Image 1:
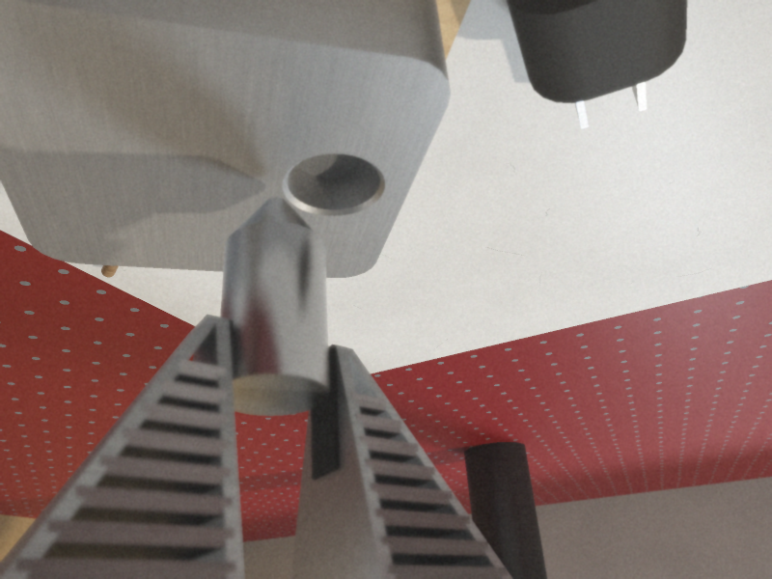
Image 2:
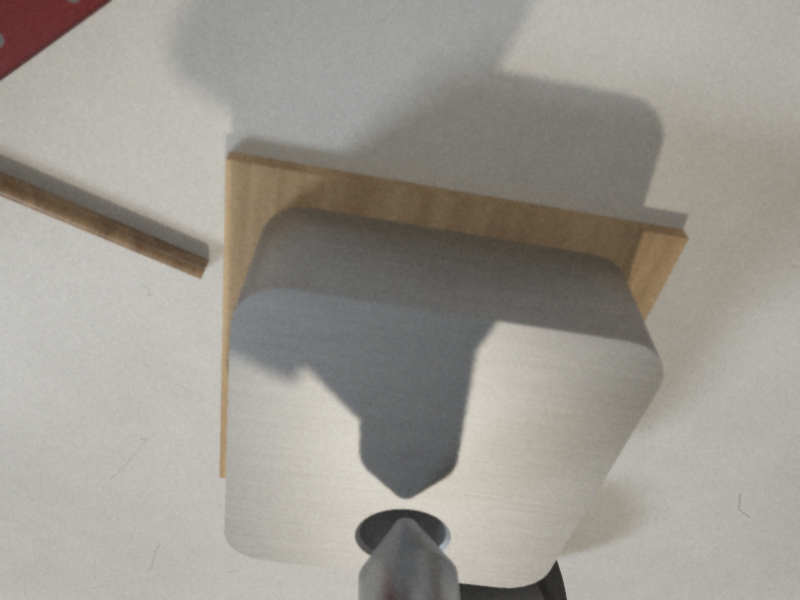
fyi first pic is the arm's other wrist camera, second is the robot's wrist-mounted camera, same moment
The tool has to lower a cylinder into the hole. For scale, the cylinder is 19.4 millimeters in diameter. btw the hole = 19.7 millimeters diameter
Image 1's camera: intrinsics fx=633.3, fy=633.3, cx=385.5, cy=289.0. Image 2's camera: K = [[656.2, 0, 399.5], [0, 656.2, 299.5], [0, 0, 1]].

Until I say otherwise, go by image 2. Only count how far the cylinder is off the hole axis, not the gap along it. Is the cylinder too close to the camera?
Yes.

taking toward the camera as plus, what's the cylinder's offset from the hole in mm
+11.9 mm

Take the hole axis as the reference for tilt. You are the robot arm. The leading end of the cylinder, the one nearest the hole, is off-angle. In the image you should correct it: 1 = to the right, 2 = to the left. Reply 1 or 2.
1
